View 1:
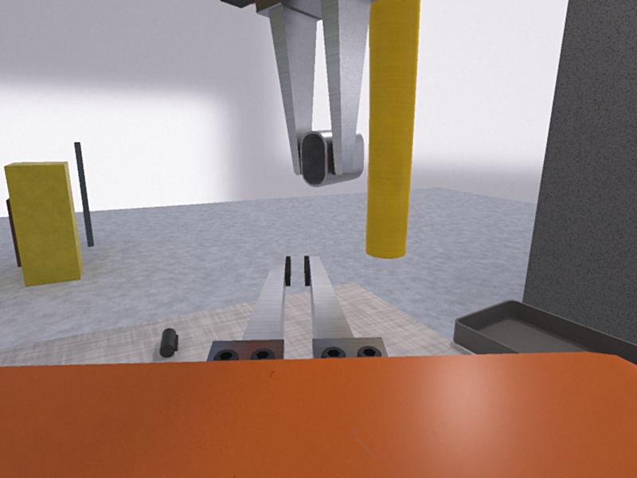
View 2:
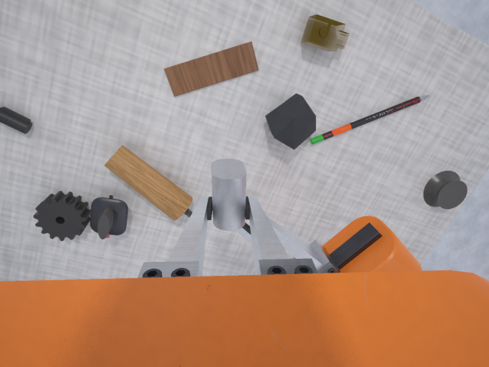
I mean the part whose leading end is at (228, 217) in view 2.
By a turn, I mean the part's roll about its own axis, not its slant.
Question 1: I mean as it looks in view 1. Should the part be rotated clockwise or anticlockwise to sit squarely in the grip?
anticlockwise
